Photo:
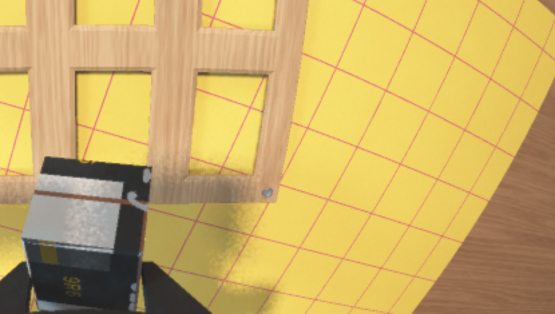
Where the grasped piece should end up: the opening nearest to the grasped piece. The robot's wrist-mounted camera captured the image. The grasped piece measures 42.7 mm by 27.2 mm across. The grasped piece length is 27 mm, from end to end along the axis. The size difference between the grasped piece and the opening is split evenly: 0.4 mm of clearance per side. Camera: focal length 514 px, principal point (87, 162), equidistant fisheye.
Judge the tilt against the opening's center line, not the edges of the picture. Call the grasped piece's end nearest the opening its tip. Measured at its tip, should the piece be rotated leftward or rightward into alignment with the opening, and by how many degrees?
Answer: Leftward, 11°

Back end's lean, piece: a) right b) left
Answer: b

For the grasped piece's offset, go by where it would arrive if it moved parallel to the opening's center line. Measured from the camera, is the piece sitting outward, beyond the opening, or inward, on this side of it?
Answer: Outward

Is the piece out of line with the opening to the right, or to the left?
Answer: left

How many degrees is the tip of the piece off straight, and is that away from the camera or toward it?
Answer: 18°, toward the camera
